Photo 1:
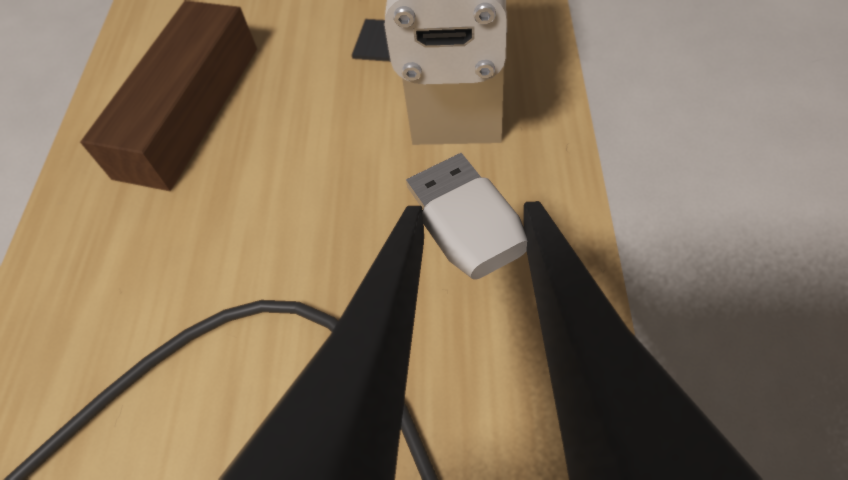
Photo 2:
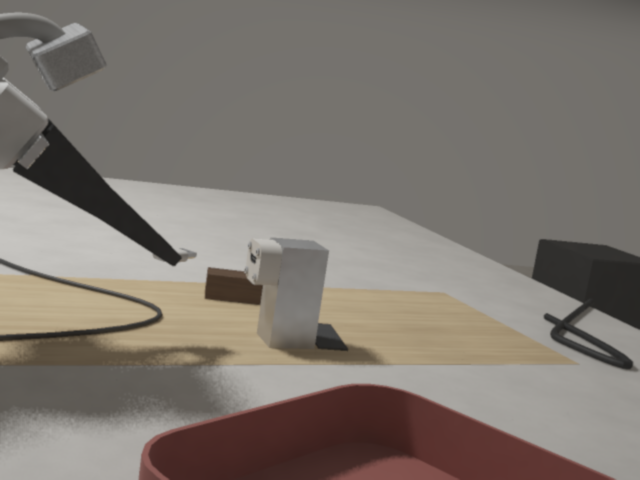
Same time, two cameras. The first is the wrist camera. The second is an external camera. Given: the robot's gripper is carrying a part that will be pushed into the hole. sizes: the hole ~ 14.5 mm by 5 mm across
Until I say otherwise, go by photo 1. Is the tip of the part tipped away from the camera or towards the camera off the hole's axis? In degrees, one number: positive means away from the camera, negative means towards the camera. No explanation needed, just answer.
4
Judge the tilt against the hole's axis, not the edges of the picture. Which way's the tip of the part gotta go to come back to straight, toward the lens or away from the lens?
Toward
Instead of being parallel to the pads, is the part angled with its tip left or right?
left
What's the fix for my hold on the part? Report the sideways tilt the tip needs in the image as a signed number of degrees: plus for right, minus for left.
32°
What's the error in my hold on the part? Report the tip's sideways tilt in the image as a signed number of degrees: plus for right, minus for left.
-32°
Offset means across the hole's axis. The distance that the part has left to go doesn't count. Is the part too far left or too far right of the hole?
left
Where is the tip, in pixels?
[434, 171]
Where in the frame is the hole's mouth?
[444, 37]
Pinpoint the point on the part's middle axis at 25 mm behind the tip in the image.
[495, 253]
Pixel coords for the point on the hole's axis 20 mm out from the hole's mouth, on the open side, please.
[441, 92]
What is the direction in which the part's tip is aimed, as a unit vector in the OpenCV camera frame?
[-0.48, -0.71, 0.51]
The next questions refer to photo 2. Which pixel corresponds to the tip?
[189, 253]
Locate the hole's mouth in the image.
[253, 258]
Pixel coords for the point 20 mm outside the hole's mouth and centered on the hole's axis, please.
[225, 256]
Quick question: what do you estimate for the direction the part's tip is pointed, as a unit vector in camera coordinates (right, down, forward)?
[0.60, -0.05, 0.80]
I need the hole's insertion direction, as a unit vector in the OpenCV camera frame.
[0.93, 0.07, 0.37]
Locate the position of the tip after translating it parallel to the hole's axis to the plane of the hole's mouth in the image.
[252, 257]
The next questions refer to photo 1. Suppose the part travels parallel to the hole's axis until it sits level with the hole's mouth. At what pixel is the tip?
[440, 36]
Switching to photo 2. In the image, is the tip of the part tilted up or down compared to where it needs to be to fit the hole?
up
